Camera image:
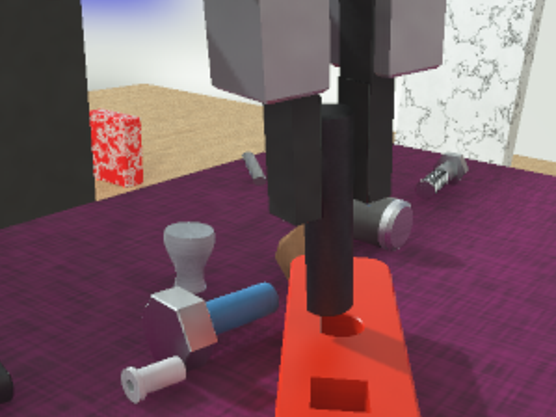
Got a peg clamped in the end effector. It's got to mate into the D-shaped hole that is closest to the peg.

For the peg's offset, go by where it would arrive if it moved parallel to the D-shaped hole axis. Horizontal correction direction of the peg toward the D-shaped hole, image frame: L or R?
R
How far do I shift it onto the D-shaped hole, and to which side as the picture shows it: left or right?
3.4 mm to the right
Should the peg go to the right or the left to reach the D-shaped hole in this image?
The right
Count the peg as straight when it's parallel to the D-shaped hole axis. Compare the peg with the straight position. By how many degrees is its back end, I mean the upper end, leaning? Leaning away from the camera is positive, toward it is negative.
-4°
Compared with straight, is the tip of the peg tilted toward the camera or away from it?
The tip is tilted 4° away from the camera.
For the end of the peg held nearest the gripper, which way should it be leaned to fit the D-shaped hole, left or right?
right
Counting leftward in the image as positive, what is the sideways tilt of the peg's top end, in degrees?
5°
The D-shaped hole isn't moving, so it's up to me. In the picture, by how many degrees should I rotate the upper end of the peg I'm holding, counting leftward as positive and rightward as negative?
-5°
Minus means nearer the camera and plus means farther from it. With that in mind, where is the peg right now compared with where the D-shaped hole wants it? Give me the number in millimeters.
-2.0 mm
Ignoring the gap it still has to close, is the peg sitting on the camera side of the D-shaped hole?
Yes
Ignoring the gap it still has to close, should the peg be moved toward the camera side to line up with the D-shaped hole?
No
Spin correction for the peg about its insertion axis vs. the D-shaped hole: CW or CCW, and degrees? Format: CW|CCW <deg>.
CCW 21
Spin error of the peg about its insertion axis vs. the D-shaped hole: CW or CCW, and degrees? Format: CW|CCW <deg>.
CW 21
